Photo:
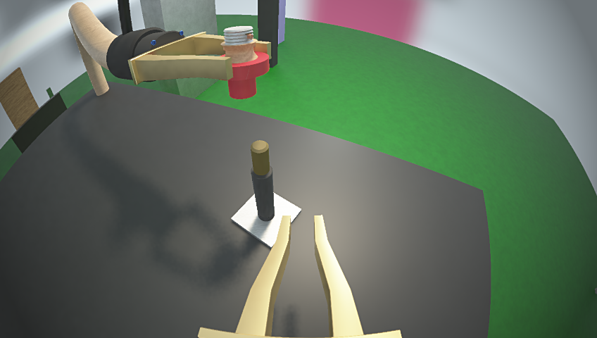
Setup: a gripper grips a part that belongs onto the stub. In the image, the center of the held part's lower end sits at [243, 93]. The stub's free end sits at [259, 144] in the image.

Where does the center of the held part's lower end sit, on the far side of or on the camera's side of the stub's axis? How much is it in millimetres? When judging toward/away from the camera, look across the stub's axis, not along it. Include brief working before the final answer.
Lower end at [243, 93], stub at [259, 144]
Gap along the axis ≈ 46.6 mm
Pushed straight on, it lands at [247, 136]
Its miss has a component of 9.5 px away from the camera
Scale that way ≈ 0.73 px/mm
Offset = 9.5 / 0.73 = 13.0 mm
Final answer: 13.0 mm to the far side
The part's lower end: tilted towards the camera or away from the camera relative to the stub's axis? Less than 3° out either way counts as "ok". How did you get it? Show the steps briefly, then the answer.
If it were straight, the part would be seen about 60° from end-on
It's seen about 66° from end-on
Its top leans 66 - 60 = 6° away from the camera, so its lower end points towards the camera
Final answer: towards
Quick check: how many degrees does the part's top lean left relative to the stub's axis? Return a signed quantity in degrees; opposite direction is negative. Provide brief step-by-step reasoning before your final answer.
Lower end at [243, 93]
50 mm back along its center line: [238, 32]
If it were straight, that would be at [238, 33]
The difference has a component of 0.0 px left
At about 1.42 px/mm, that's 0.0 / 1.42 = 0.0 mm
Its top leans asin(0.0 / 50) = 0° that way
Final answer: 0
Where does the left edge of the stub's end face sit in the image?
[252, 145]
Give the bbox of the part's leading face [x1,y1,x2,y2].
[229, 88, 256, 99]
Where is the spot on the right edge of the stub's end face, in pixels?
[266, 144]
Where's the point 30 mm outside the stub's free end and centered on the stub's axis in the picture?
[257, 117]
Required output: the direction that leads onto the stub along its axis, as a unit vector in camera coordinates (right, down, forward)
[-0.06, 0.65, 0.75]
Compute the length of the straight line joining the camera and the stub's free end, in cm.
20.7 cm
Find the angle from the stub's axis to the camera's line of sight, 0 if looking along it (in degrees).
47
